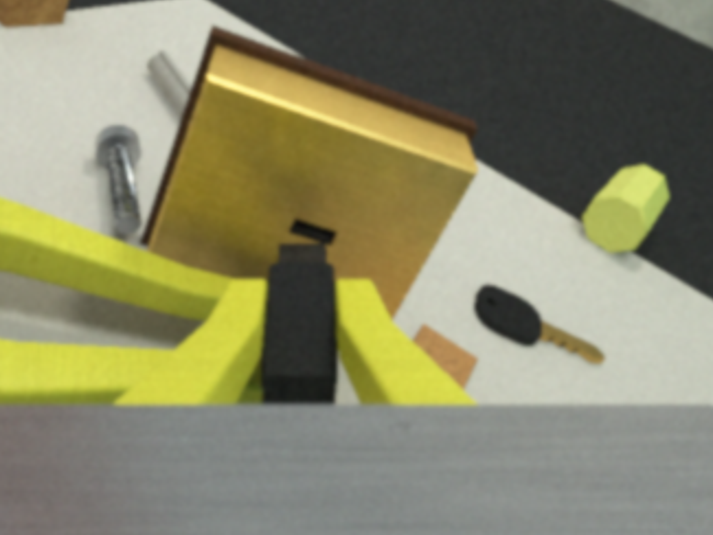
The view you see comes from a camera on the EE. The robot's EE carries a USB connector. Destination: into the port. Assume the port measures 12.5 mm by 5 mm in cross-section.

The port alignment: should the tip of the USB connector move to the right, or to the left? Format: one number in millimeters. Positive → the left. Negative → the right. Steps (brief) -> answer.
Tip at (302, 250), port at (313, 232)
Gap along the axis ≈ 12.2 mm
Pushed straight in, it lands at (303, 223)
Its miss has a component of 10.0 px to the left
Scale that way ≈ 3.69 px/mm
Offset = 10.0 / 3.69 = 2.7 mm
So: -2.7

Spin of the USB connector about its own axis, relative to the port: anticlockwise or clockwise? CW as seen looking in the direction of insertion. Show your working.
Across its tip, its midline runs from (279, 249) to (326, 250)
Matched to the port, that would run from (280, 242) to (324, 257)
So it's rolled about 21° anticlockwise
So: anticlockwise

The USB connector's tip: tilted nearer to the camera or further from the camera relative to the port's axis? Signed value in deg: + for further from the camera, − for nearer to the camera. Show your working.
If it were straight, the USB connector would be seen about 36° from end-on
It's seen about 35° from end-on
Its tail end leans 36 - 35 = 1° nearer to the camera, so its tip points further from the camera
So: +1

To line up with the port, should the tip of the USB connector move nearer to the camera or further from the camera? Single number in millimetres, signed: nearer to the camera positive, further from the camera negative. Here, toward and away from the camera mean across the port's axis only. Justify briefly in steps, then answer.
Tip at (302, 250), port at (313, 232)
Gap along the axis ≈ 12.2 mm
Pushed straight in, it lands at (303, 223)
Its miss has a component of 8.6 px nearer to the camera
Scale that way ≈ 3.06 px/mm
Offset = 8.6 / 3.06 = 2.8 mm
So: -2.8
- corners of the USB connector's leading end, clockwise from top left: (279, 242), (326, 242), (326, 257), (279, 257)
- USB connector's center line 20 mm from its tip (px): (301, 298)
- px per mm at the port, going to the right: 3.7
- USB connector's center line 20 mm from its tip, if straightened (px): (301, 300)
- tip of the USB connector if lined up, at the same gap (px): (313, 258)
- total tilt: 1 degree
